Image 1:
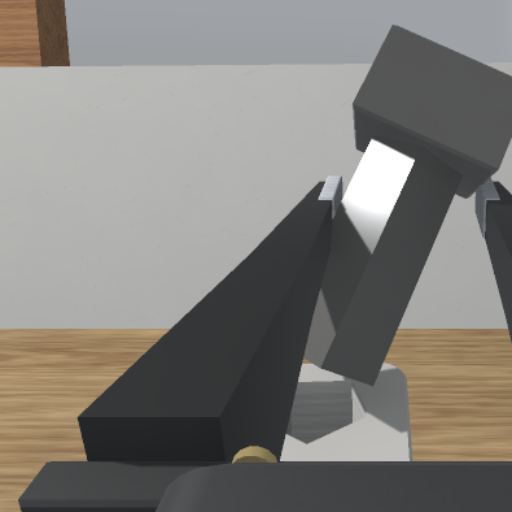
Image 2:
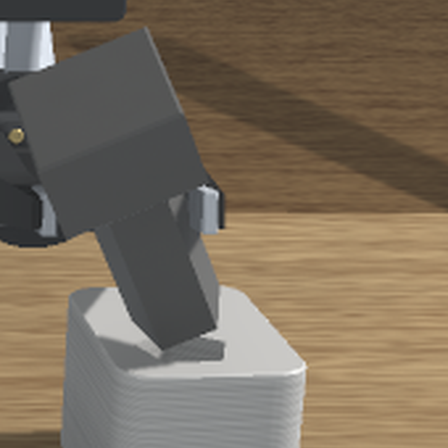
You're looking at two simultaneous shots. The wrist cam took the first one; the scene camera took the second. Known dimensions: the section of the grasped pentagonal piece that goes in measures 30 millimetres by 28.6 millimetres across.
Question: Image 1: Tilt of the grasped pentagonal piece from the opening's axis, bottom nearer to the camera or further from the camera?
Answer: nearer
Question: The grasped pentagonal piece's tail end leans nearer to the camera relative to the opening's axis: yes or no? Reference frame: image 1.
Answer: no
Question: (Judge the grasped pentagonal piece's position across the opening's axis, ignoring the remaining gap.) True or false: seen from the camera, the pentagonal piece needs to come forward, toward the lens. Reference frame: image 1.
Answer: True
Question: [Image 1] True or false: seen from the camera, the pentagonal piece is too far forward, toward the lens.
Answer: False
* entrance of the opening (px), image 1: (315,406)
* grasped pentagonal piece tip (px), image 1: (324,361)
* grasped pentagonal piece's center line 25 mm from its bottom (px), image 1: (362,278)
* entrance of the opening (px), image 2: (183,347)
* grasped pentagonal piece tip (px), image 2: (179,313)
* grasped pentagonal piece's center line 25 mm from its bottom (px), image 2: (157,259)
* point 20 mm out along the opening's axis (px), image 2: (187,288)
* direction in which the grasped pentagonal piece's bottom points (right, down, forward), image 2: [0.33, 0.65, 0.69]
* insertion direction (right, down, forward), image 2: [-0.04, 0.94, 0.35]
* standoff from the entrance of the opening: 12.4 mm
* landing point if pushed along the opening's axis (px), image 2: (176,350)
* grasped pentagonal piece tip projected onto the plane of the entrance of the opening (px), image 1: (326,401)
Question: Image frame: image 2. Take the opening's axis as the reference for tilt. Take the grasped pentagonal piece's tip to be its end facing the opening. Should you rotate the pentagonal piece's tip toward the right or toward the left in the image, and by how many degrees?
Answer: Toward the left, 18°
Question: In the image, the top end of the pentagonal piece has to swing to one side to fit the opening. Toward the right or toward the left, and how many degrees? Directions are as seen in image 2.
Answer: Toward the right, 18°
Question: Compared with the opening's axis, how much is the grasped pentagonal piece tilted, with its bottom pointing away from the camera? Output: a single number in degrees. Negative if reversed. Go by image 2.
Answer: 29
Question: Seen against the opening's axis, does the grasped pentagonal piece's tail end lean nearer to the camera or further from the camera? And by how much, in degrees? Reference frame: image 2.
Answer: nearer, 29 deg
